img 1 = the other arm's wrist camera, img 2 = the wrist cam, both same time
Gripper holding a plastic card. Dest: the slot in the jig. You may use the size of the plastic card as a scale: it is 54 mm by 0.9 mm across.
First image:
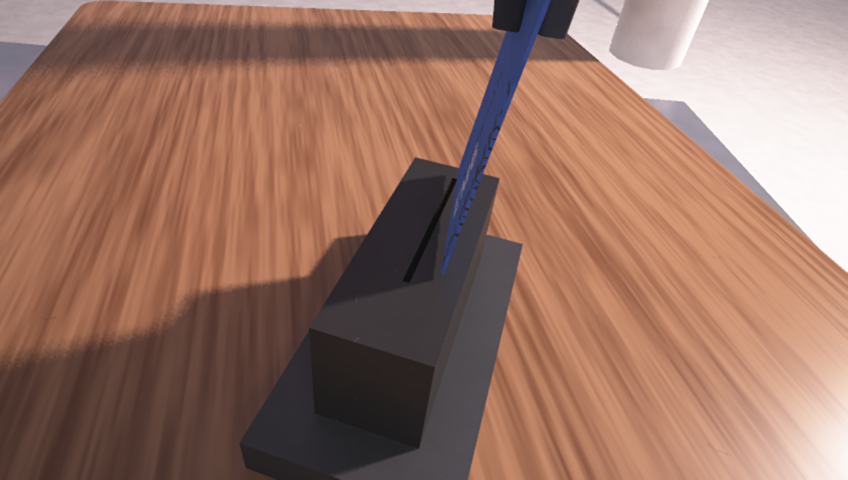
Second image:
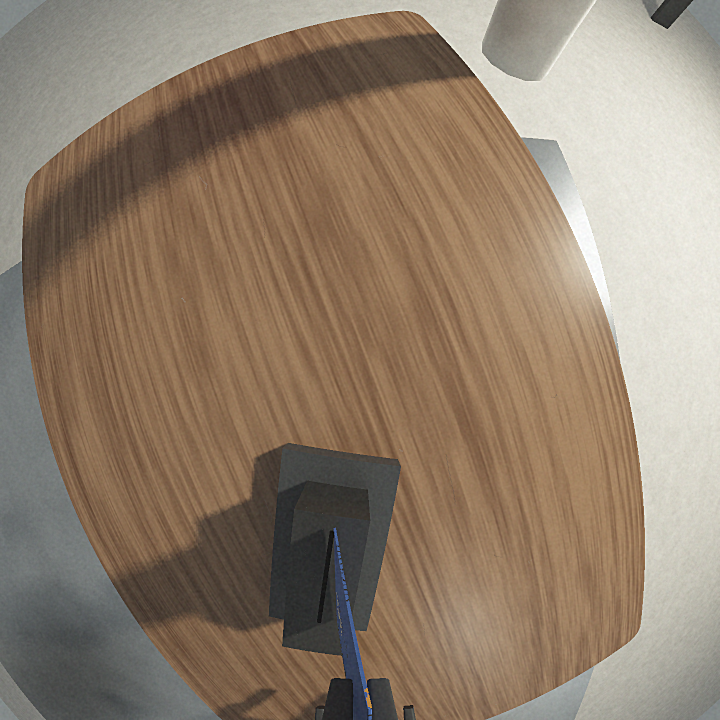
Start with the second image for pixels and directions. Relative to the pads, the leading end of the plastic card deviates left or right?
left
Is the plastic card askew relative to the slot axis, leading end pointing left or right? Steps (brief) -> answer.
Leading end at (336, 578)
50 mm back along its center line: (349, 662)
If it were straight, that would be at (327, 660)
The difference has a component of 22.5 px right
At about 3.18 px/mm, that's 22.5 / 3.18 = 7.1 mm
Its rear end leans asin(7.1 / 50) = 8° that way, so its leading end points left
So: left
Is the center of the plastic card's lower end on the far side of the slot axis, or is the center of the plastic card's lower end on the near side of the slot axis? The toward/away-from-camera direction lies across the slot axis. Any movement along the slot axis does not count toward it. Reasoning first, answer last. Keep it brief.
The second image: leading end at (336, 578), slot at (324, 581)
The first image: leading end at (452, 213), slot at (433, 223)
Let g be the gap along the axis, d the offset away from the second image's camera, and s the offset to the right in the second image
s ≈ 4.8 mm
In the second image it looks -2.0 mm out along the axis: 0.59 g + 0.81 d - 0.02 s = -2.0
In the first image it looks 4.1 mm out along the axis: 0.78 g - 0.61 d - 0.11 s = 4.1
Solving: g = 2.6 mm, d = -4.3 mm
So: near side
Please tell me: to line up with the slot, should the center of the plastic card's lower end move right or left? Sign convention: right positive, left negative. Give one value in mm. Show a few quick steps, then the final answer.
Leading end at (336, 578), slot at (324, 581)
Gap along the axis ≈ 2.6 mm
Pushed straight in, it lands at (336, 575)
Its miss has a component of 10.8 px right
Scale that way ≈ 2.25 px/mm
Offset = 10.8 / 2.25 = 4.8 mm
So: -4.8
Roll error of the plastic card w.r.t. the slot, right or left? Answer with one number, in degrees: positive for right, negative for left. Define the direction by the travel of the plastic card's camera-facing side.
-8
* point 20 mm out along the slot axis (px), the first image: (441, 169)
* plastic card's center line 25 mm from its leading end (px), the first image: (476, 147)
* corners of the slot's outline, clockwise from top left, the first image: (451, 178), (457, 179), (409, 282), (402, 280)
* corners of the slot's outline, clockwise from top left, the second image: (329, 530), (334, 531), (321, 622), (316, 622)
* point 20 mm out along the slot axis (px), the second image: (320, 608)
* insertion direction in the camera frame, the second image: [0.00, 0.03, 1.00]
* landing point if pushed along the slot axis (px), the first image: (451, 219)
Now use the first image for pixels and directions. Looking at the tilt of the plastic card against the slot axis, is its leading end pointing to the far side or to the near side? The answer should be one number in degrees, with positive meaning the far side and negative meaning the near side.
2
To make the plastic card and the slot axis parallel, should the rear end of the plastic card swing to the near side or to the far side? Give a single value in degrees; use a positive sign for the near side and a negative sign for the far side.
-2
